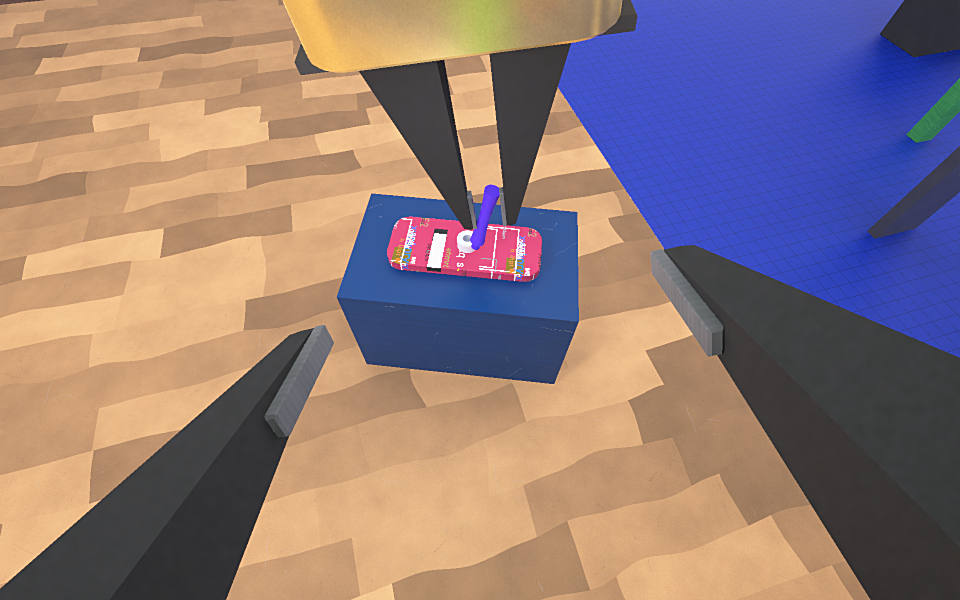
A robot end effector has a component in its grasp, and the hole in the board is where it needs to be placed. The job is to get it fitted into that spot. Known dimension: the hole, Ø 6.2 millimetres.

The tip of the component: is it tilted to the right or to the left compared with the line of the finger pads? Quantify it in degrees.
19° left
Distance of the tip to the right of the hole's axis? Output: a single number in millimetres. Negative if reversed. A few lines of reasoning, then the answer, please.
Tip at (475, 246), hole at (467, 238)
Gap along the axis ≈ 4.1 mm
Pushed straight in, it lands at (475, 250)
Its miss has a component of 8.0 px to the right
Scale that way ≈ 1.56 px/mm
Offset = 8.0 / 1.56 = 5.1 mm
Final answer: 5.1
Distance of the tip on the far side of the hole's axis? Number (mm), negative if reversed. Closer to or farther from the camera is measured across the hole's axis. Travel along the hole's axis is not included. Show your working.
Tip at (475, 246), hole at (467, 238)
Gap along the axis ≈ 4.1 mm
Pushed straight in, it lands at (475, 250)
Its miss has a component of 12.4 px nearer to the camera
Scale that way ≈ 1.21 px/mm
Offset = 12.4 / 1.21 = 10.2 mm
Final answer: -10.2
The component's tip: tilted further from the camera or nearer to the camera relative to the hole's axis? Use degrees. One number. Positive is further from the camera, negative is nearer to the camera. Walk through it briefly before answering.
If it were straight, the component would be seen about 40° from end-on
It's seen about 42° from end-on
Its upper end leans 42 - 40 = 2° further from the camera, so its tip points nearer to the camera
Final answer: -2
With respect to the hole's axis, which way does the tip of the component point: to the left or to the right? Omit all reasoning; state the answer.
left
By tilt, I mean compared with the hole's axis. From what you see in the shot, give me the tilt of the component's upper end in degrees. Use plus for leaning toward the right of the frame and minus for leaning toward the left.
11°
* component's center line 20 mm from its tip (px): (482, 224)
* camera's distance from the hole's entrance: 29.7 cm
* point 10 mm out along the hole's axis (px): (467, 227)
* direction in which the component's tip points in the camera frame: [-0.21, 0.55, 0.81]
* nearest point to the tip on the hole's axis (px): (467, 234)
